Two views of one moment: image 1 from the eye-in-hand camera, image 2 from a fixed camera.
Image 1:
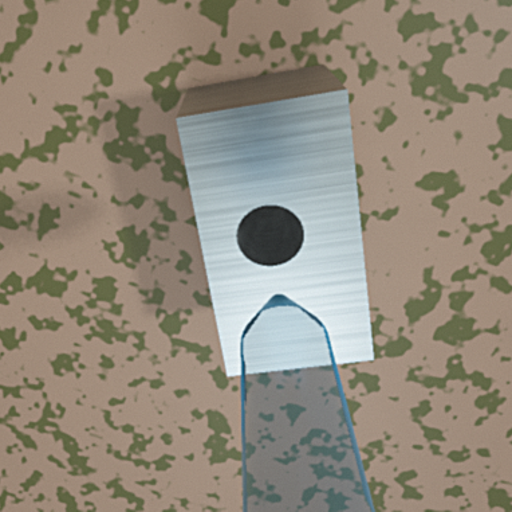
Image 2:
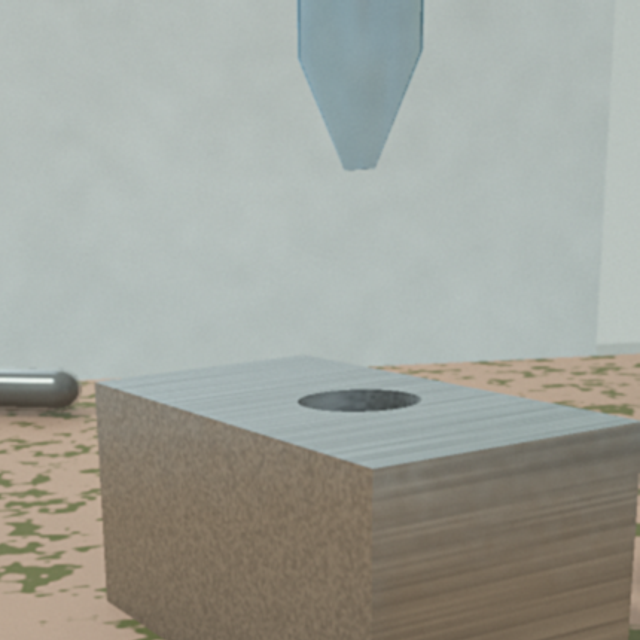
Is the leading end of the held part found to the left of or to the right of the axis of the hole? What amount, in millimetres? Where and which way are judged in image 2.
0.0 mm

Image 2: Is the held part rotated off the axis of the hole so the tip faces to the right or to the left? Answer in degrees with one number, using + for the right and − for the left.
0
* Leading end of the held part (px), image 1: (279, 301)
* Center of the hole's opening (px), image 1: (270, 236)
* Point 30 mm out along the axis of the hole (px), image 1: (276, 286)
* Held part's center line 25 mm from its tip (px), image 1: (287, 367)
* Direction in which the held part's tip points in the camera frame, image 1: [0.06, -0.35, 0.93]
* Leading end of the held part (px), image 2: (359, 169)
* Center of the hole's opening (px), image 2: (358, 400)
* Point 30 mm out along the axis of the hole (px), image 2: (359, 217)
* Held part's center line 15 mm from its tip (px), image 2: (359, 70)
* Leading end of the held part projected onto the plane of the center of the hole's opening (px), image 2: (358, 400)
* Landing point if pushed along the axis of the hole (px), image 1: (270, 236)
